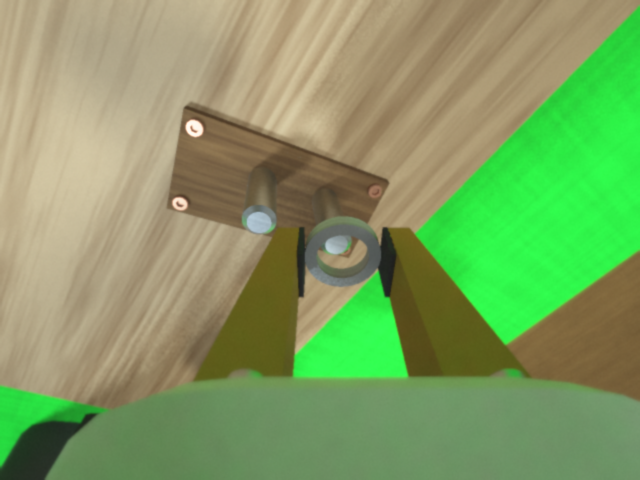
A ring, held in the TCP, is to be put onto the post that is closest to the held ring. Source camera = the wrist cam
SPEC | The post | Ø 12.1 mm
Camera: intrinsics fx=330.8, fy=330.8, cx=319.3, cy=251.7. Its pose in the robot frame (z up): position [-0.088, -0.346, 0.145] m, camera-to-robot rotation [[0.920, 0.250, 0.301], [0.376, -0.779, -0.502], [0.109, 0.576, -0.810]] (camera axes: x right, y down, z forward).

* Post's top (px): (336, 244)
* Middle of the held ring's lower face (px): (341, 248)
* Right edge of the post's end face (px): (347, 241)
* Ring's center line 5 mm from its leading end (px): (342, 257)
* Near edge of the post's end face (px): (334, 235)
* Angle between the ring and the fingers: 0°
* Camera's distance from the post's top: 12.4 cm
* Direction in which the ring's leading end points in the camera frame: [0.00, -0.57, 0.82]
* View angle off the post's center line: 35°
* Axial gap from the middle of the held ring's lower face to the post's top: 11.9 mm
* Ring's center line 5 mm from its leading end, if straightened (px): (344, 257)
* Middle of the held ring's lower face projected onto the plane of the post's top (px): (336, 229)
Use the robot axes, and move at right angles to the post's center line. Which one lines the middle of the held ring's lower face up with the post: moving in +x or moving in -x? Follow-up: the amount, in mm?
2.7 mm +x
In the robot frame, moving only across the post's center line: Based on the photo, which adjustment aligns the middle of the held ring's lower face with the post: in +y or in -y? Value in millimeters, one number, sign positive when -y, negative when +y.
6.0
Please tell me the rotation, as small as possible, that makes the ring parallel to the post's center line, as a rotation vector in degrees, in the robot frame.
[-2, 6, 0]
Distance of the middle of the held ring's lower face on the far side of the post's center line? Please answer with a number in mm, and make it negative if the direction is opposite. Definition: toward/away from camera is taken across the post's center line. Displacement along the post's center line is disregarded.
-6.5
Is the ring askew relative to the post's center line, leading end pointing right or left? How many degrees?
6° right
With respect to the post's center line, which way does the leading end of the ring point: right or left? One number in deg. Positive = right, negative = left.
6
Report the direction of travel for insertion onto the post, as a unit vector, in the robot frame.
[0.00, 0.00, -1.00]
